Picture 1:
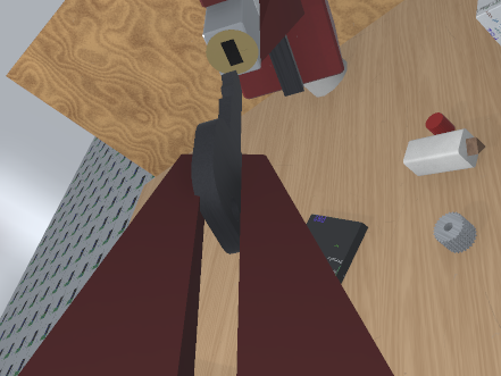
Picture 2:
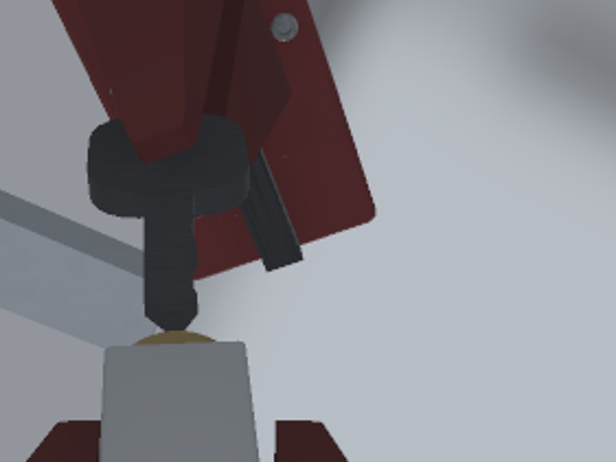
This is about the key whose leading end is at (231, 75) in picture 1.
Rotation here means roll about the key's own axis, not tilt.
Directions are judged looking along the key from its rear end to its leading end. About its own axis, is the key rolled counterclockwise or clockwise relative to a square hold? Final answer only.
counterclockwise

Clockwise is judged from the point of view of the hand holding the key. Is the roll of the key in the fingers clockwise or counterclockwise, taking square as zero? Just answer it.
counterclockwise

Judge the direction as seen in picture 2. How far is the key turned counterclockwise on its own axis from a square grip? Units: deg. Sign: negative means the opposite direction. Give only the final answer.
-20

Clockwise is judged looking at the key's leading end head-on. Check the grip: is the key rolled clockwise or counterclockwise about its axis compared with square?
clockwise
